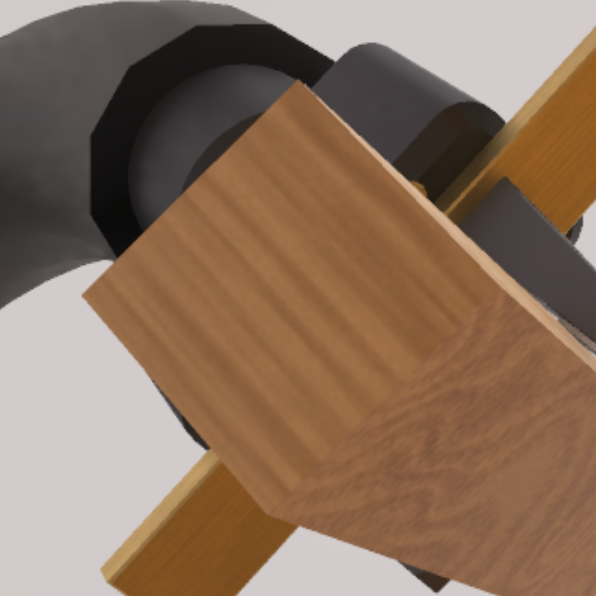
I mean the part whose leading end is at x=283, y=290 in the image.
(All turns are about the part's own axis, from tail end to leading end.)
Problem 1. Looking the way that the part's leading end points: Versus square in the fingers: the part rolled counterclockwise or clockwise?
counterclockwise
